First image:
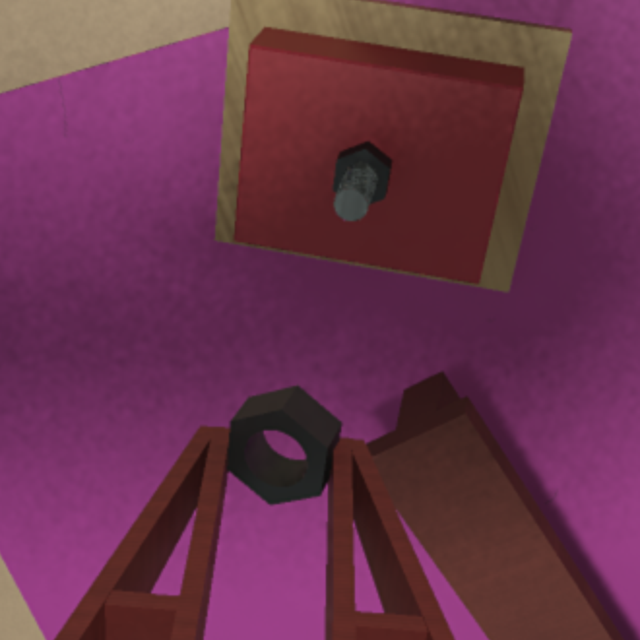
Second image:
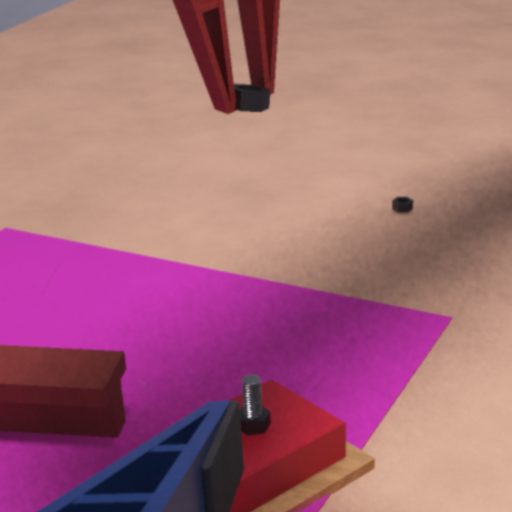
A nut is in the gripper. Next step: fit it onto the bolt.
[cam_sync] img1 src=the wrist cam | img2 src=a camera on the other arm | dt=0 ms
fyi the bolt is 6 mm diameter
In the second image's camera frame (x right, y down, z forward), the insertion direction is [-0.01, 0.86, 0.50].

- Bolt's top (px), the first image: (350, 205)
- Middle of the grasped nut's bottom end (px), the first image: (292, 432)
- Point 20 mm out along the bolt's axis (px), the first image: (332, 251)
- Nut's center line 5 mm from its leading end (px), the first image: (275, 458)
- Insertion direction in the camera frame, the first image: [0.19, -0.57, 0.80]
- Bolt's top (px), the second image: (251, 378)
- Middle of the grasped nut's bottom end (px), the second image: (247, 108)
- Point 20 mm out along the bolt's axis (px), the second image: (248, 322)
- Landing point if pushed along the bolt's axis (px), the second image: (260, 399)
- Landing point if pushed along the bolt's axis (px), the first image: (392, 146)
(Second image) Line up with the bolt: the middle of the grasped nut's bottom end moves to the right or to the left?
Left
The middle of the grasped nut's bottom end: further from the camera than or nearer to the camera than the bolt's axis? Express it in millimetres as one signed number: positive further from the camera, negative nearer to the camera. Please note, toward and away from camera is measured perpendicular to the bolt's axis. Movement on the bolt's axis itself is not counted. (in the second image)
-12
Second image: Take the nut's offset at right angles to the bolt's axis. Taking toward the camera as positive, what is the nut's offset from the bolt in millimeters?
12 mm
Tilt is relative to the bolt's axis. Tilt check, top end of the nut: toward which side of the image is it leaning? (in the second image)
Right
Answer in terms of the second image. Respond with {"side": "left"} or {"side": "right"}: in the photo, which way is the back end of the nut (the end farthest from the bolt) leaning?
{"side": "right"}
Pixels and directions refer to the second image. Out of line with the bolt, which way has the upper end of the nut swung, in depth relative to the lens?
Away from the lens
